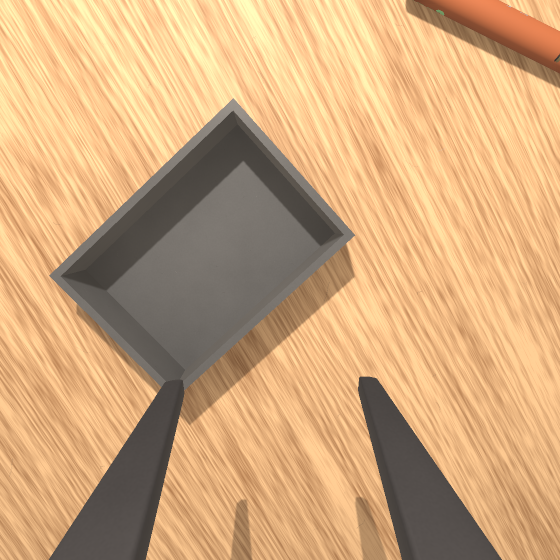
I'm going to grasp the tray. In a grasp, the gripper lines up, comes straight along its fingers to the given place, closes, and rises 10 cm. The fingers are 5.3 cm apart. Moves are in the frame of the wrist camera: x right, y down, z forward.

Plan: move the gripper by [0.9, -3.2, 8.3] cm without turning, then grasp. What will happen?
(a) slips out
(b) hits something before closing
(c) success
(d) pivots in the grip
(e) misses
e

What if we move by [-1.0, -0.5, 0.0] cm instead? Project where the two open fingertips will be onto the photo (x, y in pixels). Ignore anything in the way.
[152, 369] and [327, 366]

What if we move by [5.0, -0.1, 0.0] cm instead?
[348, 383] and [521, 380]

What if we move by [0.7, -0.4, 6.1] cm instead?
[229, 343] and [348, 341]
